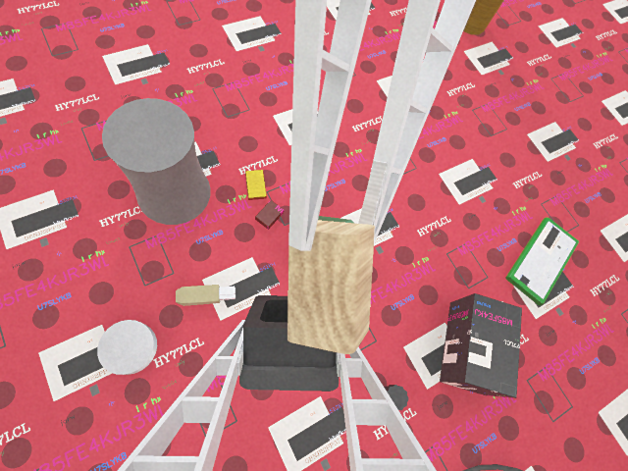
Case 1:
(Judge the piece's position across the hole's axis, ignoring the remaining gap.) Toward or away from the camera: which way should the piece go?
Away from the camera
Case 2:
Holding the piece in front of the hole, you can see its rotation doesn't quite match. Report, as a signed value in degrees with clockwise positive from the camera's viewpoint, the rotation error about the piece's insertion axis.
+22 degrees
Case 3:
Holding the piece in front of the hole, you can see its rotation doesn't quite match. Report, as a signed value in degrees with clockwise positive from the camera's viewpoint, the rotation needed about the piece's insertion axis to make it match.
-22 degrees
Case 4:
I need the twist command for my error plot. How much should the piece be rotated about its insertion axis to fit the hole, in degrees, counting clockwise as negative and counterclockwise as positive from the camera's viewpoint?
22°
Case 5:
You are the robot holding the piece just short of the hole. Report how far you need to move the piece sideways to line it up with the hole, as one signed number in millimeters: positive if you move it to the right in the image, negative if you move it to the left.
-14 mm
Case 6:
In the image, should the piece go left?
Yes
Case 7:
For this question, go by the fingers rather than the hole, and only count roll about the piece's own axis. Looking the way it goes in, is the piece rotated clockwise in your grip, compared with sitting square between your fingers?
No
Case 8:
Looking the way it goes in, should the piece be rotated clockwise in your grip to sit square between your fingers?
Yes
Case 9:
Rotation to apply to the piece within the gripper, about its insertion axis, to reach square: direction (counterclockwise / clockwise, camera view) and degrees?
clockwise, 22°
